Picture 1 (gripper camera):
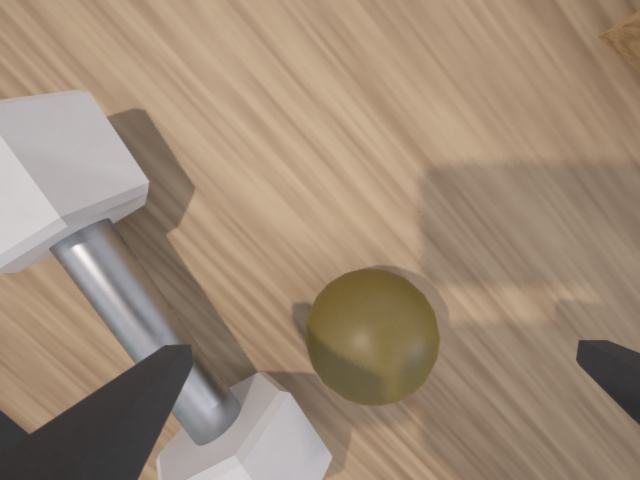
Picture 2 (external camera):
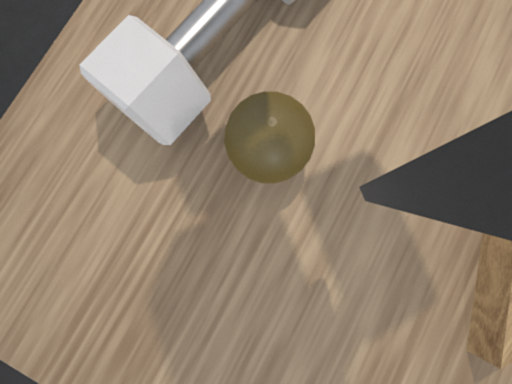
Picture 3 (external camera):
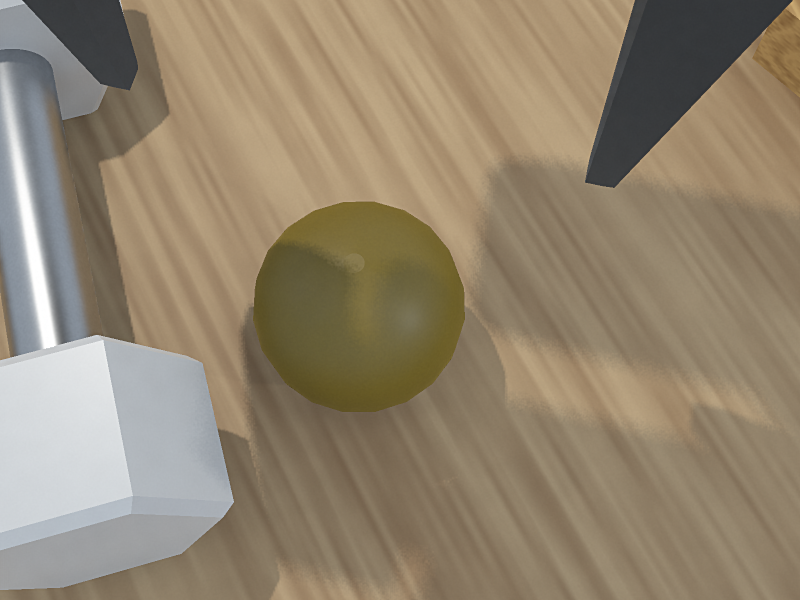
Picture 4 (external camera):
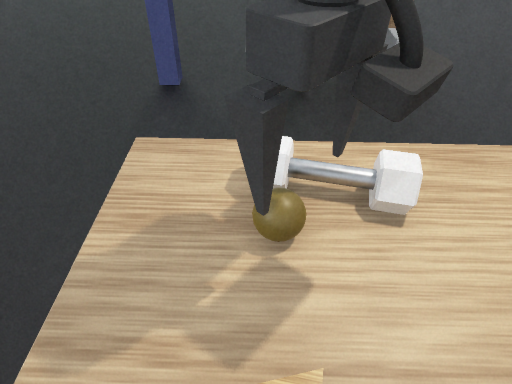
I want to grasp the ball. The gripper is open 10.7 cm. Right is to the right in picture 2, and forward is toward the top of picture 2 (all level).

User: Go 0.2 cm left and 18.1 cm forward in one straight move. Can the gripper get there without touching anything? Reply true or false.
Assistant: true
